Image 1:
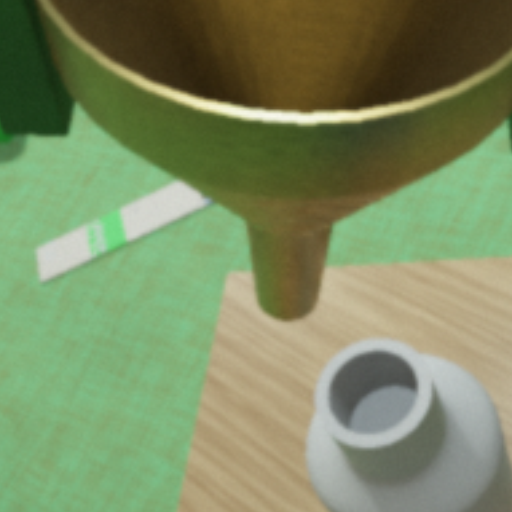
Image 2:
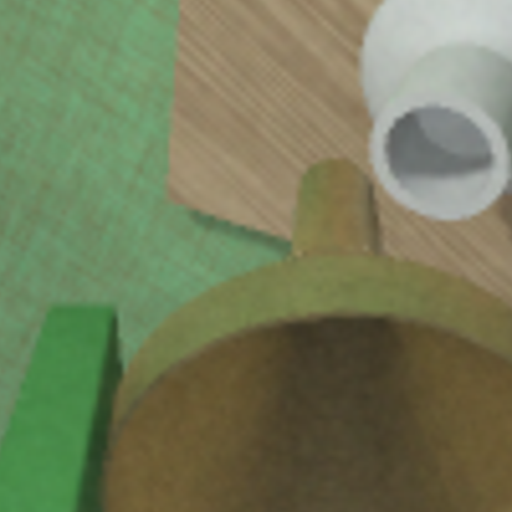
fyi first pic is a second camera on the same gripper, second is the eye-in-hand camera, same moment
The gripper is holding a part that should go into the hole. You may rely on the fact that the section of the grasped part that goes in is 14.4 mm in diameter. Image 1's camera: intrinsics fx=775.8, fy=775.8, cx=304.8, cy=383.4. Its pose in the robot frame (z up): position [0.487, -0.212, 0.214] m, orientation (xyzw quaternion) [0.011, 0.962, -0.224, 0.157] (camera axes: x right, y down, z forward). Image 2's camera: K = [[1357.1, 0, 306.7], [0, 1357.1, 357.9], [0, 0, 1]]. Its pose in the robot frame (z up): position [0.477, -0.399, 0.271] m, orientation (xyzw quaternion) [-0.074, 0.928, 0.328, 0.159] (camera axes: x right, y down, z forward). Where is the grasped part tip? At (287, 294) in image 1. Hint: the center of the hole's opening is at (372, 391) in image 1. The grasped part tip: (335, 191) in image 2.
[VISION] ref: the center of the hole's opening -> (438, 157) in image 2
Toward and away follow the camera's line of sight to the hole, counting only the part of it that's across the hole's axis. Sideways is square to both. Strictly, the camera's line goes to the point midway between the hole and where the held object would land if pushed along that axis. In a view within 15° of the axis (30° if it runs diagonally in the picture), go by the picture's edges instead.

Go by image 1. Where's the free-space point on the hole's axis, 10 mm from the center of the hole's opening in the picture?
(360, 369)
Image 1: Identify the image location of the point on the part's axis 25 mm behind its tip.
(290, 203)
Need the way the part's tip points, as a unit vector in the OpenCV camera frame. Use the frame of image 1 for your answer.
[-0.04, 0.45, 0.89]
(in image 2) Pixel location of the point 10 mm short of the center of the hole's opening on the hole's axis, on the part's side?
(422, 185)
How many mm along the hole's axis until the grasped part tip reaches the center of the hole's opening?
28.2 mm
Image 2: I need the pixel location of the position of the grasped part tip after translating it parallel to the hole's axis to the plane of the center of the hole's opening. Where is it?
(390, 108)
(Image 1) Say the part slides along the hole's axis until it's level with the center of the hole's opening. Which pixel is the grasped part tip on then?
(330, 364)
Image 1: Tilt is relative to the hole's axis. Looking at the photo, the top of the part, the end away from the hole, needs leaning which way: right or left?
left
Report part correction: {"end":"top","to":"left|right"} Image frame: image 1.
{"end":"top","to":"left"}
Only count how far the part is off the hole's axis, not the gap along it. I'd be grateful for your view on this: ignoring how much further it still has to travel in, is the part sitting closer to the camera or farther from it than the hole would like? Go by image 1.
farther
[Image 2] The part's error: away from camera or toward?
Toward the camera.
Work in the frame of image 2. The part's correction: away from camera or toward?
Away from the camera.
